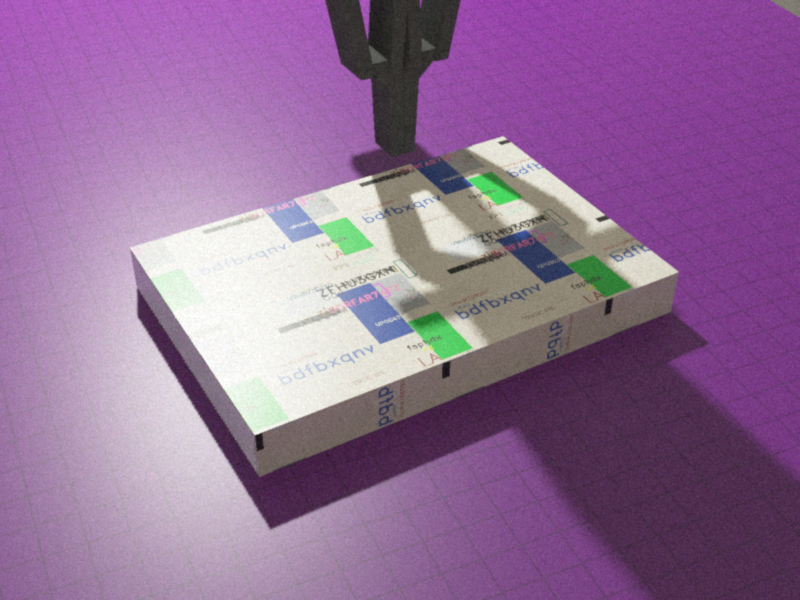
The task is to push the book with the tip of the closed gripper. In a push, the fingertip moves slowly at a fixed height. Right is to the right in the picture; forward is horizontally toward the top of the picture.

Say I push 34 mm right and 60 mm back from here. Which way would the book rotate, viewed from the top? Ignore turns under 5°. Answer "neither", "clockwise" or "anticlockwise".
clockwise
